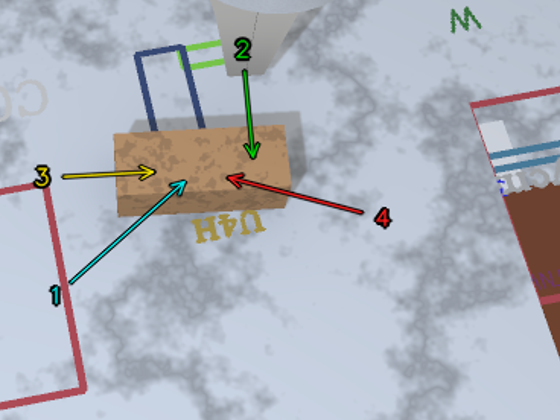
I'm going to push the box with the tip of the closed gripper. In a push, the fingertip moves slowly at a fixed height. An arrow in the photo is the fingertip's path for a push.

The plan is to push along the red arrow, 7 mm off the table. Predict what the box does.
It slides along with almost no turn.
